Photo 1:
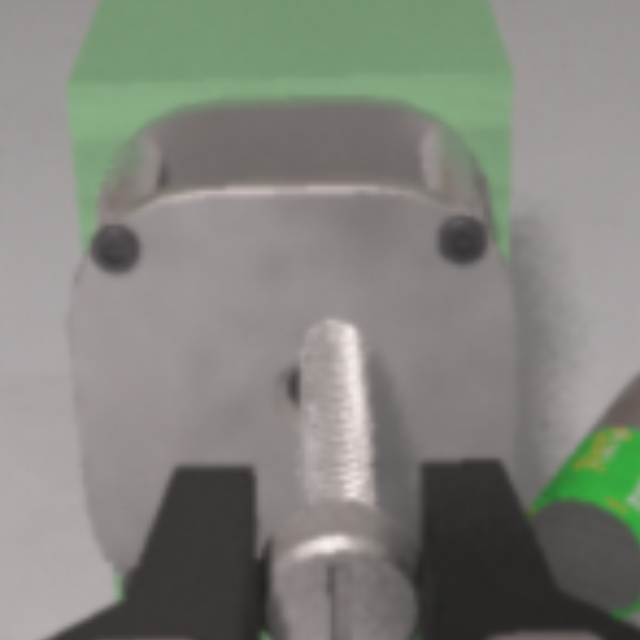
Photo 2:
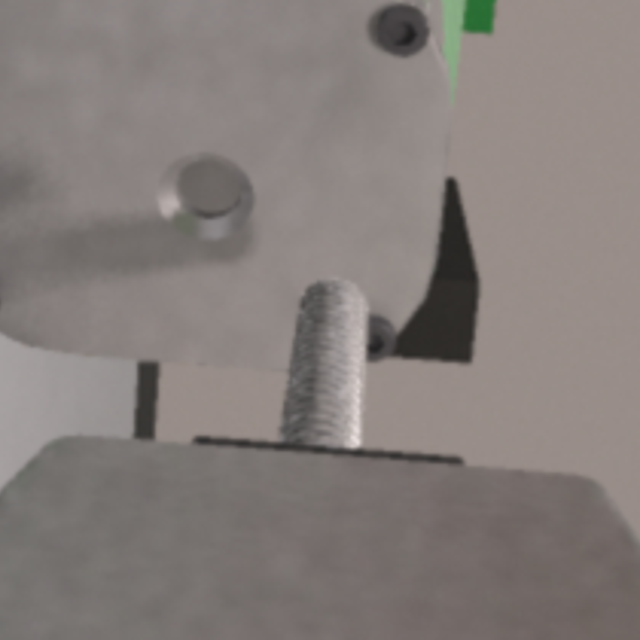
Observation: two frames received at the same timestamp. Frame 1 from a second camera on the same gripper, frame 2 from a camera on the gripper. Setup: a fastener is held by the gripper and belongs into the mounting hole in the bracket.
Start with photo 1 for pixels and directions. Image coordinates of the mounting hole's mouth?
(318, 396)
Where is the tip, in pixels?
(334, 349)
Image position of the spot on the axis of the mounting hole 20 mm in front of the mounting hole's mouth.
(320, 514)
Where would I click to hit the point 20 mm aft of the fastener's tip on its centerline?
(337, 477)
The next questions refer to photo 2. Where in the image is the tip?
(333, 306)
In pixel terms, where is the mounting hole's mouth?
(205, 196)
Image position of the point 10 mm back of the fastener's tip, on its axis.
(326, 381)
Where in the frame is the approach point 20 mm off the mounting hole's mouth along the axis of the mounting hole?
(164, 319)
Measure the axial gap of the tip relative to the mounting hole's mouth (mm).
14
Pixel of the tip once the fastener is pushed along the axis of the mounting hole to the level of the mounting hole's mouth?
(341, 223)
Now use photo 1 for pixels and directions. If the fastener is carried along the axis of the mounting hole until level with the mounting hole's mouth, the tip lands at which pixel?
(332, 278)
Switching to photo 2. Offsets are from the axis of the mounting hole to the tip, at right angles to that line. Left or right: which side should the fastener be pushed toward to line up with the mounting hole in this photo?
left
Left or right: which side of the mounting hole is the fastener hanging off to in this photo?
right
